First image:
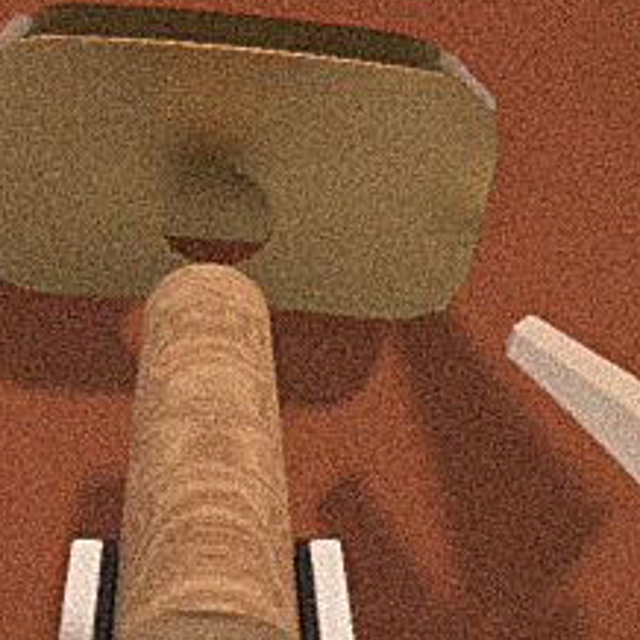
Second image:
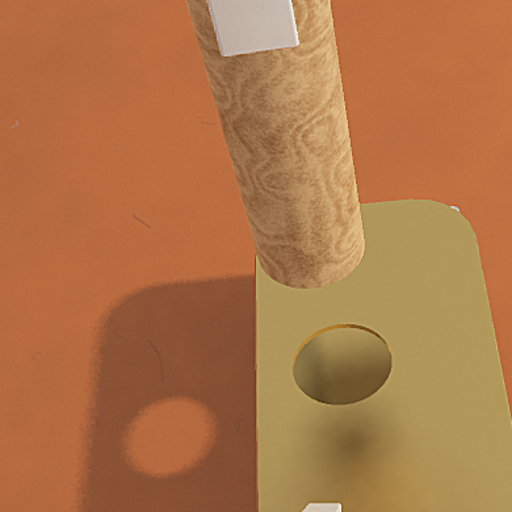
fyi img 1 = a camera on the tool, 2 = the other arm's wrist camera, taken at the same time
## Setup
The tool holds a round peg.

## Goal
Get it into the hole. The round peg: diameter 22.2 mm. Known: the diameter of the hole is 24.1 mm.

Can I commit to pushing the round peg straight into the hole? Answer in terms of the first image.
No. Move the round peg 2 mm right and 2 mm towards the camera. Then guide it straight in.

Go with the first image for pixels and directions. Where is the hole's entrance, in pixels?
(217, 220)

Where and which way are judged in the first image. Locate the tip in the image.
(206, 319)

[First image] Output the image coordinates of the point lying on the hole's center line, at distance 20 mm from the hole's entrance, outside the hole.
(218, 262)

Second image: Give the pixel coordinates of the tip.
(311, 247)

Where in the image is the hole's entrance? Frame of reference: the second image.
(342, 363)

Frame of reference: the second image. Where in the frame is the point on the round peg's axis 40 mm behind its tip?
(279, 94)

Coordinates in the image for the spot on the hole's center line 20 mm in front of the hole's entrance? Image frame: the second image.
(332, 311)

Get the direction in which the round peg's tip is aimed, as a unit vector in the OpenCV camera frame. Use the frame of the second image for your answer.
[-0.01, 0.58, 0.81]

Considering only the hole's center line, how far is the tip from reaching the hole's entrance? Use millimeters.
39 mm

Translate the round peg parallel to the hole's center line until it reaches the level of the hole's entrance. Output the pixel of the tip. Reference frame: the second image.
(334, 356)

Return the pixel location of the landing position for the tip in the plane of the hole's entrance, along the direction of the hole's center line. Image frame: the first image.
(206, 227)

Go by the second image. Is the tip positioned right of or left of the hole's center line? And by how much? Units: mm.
Left, 2 mm
